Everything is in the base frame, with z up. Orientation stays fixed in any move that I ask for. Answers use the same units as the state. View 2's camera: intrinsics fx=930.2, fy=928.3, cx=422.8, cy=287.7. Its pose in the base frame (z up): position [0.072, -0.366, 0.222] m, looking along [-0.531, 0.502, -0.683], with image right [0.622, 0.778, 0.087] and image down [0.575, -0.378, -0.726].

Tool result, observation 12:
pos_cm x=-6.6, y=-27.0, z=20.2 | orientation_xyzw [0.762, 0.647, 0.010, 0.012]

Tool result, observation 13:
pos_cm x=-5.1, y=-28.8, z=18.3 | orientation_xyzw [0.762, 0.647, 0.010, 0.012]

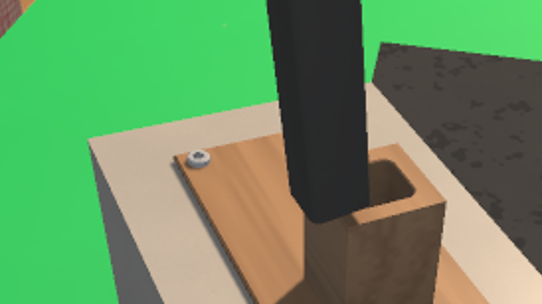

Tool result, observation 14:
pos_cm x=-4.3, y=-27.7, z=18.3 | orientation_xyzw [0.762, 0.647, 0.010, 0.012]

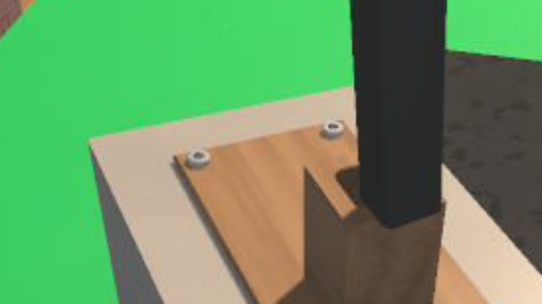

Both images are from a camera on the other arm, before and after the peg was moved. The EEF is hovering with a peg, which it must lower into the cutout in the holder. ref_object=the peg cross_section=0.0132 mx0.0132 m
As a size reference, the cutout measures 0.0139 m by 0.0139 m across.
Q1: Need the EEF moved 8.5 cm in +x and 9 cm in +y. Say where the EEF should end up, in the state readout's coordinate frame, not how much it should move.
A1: x=4.2, y=-18.7, z=18.3
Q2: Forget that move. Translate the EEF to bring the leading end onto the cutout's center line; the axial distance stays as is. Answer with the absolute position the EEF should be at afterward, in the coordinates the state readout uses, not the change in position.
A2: x=-5.4, y=-27.5, z=18.3
